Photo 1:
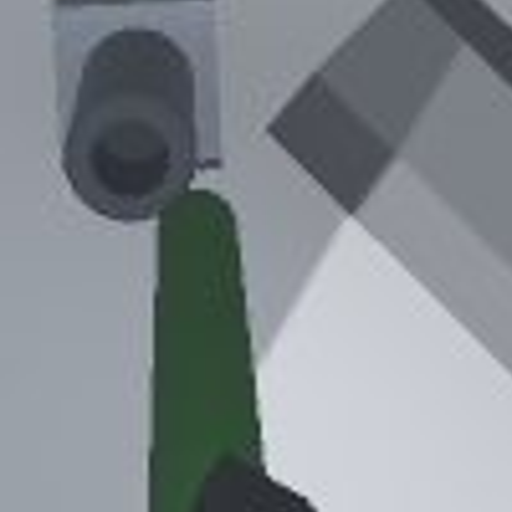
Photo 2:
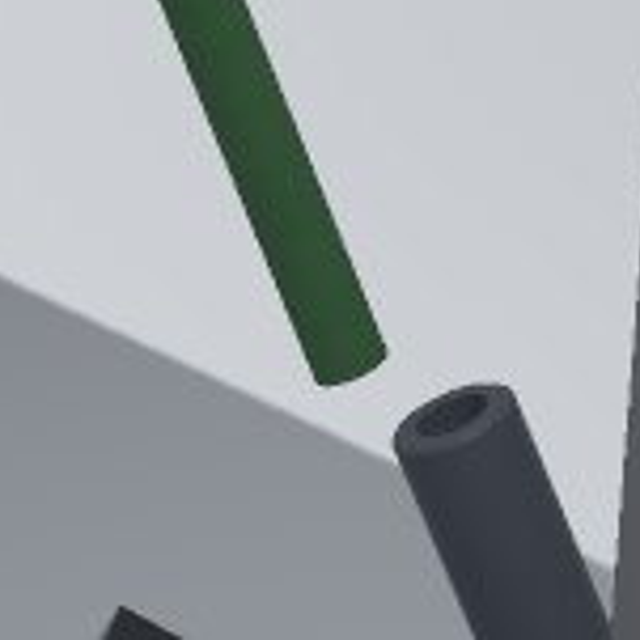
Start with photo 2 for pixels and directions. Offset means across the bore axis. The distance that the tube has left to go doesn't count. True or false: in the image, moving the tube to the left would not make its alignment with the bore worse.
False

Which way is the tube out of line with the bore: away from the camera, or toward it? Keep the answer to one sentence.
It is out of line toward the camera.
